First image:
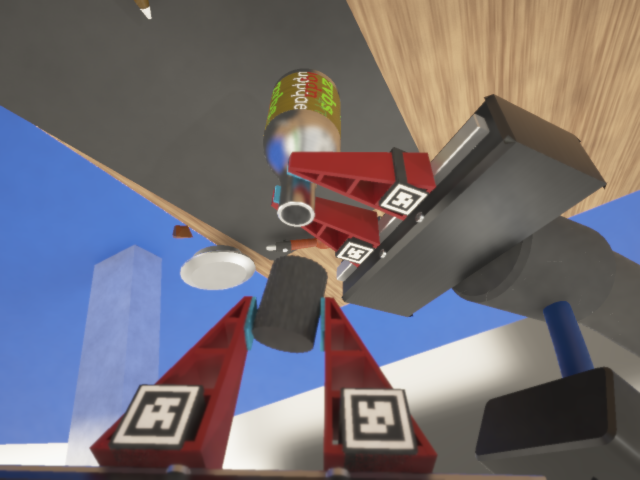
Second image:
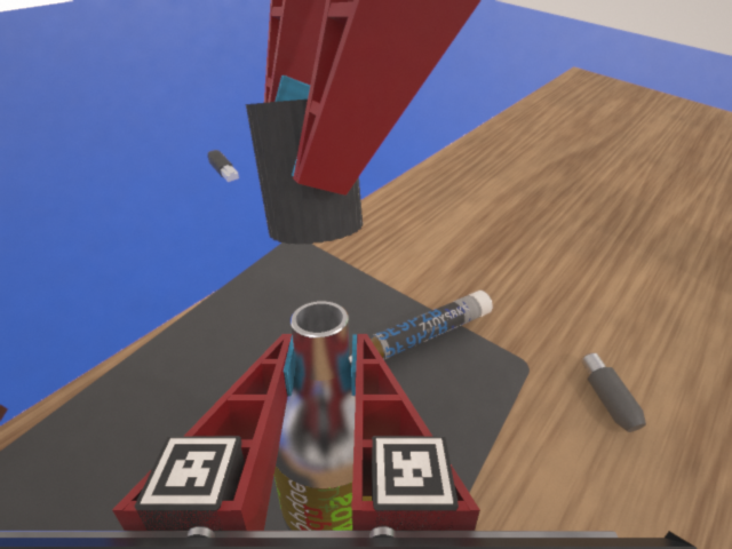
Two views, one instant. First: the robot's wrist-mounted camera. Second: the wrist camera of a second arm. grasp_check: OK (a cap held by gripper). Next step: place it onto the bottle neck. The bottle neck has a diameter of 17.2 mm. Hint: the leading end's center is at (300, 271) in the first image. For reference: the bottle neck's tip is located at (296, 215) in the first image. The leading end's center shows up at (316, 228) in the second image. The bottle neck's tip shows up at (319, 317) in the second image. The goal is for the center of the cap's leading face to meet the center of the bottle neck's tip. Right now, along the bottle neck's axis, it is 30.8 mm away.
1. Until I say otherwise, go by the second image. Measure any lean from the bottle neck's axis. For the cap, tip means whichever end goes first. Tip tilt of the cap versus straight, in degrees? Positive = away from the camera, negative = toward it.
-9°
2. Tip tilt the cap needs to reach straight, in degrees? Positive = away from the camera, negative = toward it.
+9°
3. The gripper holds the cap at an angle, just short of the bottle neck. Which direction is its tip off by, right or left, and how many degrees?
Right, 3 degrees
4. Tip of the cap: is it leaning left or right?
Right.
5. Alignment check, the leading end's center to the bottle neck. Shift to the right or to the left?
Left
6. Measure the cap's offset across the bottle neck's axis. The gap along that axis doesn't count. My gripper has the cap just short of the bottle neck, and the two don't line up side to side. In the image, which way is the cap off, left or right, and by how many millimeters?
Right, 0.9 mm
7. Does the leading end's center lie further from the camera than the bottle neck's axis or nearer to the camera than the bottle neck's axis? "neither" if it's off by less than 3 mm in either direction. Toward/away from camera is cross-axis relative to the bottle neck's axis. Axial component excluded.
Nearer
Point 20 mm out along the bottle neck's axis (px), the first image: (292, 250)
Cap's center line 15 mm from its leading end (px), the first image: (291, 304)
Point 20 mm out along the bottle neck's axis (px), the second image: (315, 259)
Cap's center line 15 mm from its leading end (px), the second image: (308, 167)
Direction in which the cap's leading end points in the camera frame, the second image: [0.08, 0.91, 0.40]
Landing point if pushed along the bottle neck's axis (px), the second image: (323, 324)
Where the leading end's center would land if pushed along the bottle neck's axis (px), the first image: (304, 215)
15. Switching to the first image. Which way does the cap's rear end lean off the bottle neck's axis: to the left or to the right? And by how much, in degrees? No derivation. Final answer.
Left, 9°
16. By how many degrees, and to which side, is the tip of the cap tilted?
9° to the right
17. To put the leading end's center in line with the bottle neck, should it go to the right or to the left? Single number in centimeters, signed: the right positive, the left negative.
-0.37
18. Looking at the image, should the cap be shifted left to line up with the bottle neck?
Yes
